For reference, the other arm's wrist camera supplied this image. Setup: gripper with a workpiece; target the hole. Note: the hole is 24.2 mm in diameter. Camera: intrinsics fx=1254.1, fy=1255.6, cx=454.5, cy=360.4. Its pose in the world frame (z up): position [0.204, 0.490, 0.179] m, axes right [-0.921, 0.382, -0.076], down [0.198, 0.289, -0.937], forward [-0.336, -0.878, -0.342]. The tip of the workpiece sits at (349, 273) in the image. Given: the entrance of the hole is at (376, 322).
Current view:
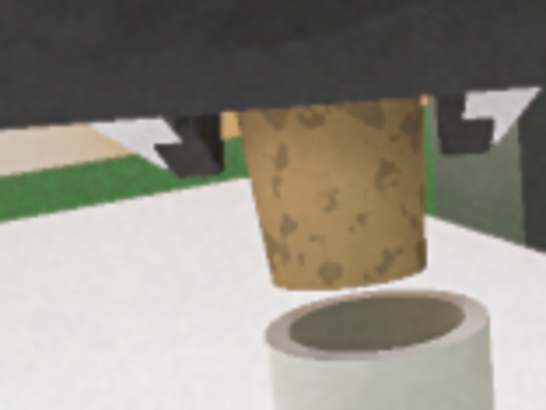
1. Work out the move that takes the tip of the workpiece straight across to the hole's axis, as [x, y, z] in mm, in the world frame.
[-2.8, 0.9, 0.0]

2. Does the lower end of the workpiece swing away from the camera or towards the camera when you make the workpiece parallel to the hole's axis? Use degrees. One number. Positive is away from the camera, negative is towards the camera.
5.0

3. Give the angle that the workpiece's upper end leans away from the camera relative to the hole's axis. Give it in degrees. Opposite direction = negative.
5.0

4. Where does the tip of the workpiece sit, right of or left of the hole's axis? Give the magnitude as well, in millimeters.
2.9 mm left

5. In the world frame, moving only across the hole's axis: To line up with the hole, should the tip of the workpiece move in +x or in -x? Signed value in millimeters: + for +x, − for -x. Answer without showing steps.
-2.8

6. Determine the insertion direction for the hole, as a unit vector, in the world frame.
[0.00, 0.00, -1.00]

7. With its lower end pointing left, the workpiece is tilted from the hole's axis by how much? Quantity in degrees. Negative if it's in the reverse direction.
-0.5
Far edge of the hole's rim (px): (373, 296)
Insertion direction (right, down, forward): [0.08, 0.94, 0.34]
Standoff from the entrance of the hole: 7.1 mm
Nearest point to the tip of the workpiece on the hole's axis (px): (371, 271)
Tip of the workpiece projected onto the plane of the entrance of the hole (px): (355, 324)
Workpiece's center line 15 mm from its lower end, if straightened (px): (337, 162)
